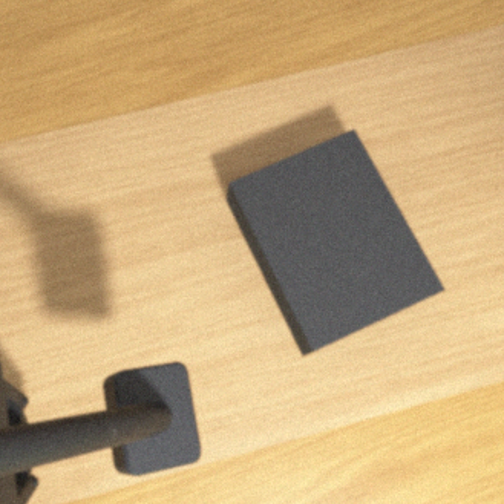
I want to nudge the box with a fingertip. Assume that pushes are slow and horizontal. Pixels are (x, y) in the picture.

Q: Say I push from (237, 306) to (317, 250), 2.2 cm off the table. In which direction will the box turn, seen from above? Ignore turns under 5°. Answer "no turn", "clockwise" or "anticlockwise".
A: no turn
